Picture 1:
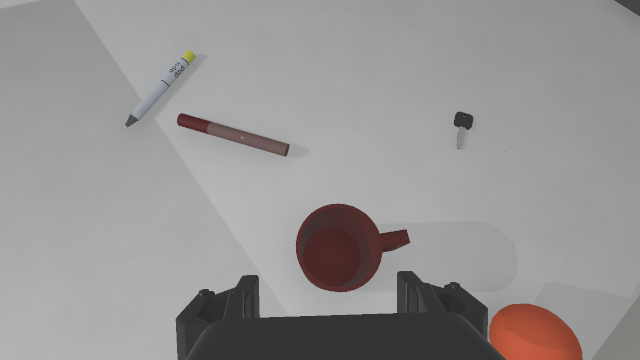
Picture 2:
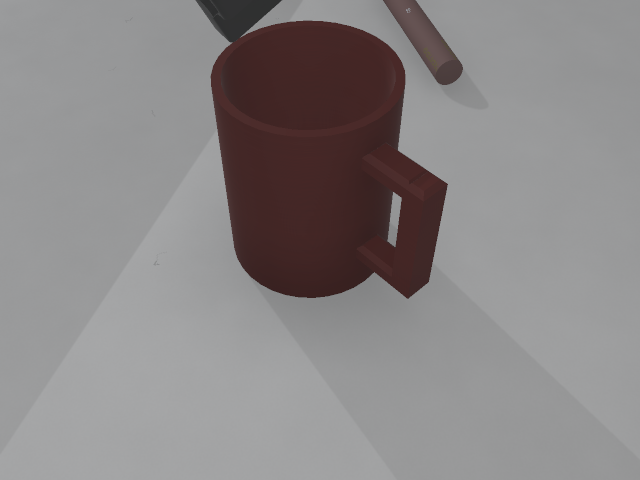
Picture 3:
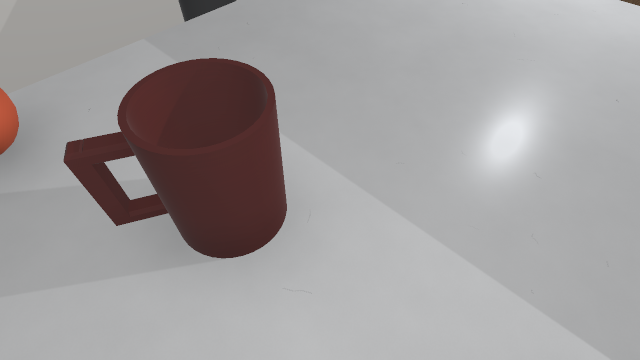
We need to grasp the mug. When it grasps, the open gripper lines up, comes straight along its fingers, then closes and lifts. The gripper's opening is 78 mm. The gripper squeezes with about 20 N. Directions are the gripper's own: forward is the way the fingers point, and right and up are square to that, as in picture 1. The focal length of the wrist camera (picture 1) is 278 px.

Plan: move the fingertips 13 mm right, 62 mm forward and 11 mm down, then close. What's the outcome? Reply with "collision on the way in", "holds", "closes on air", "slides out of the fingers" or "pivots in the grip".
holds
